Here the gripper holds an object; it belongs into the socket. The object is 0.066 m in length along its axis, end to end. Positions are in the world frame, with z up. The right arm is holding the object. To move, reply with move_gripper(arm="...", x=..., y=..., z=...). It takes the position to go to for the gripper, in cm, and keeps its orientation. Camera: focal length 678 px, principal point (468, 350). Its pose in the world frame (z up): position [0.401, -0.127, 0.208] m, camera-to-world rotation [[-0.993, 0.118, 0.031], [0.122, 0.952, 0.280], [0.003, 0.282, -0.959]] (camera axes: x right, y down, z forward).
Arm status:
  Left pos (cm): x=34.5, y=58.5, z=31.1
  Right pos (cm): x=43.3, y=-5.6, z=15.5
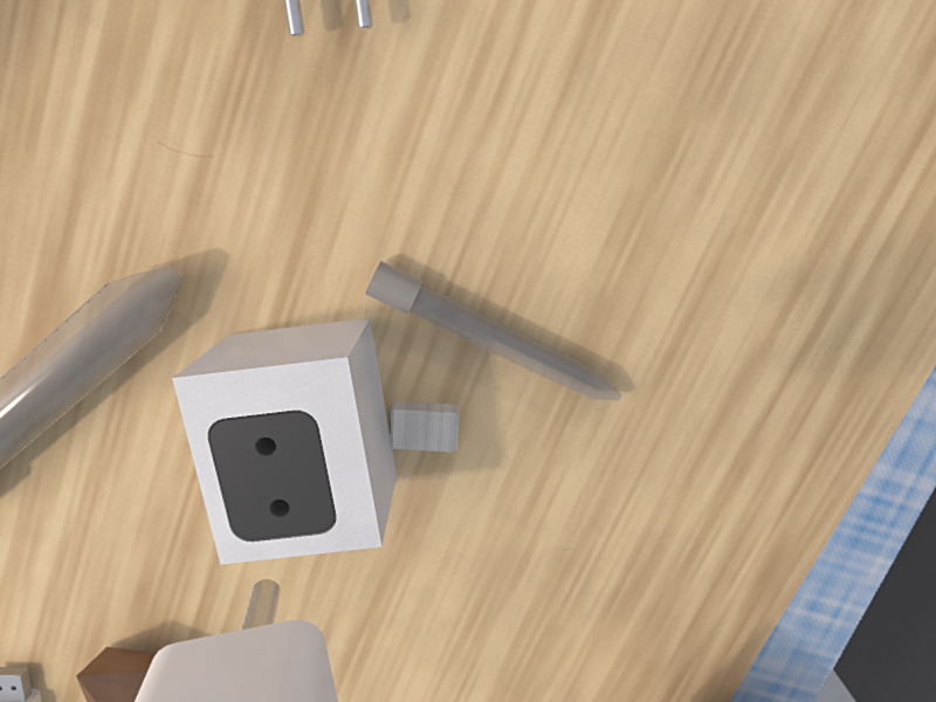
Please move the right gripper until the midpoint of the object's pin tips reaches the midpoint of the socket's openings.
move_gripper(arm="right", x=45.7, y=-4.8, z=7.7)
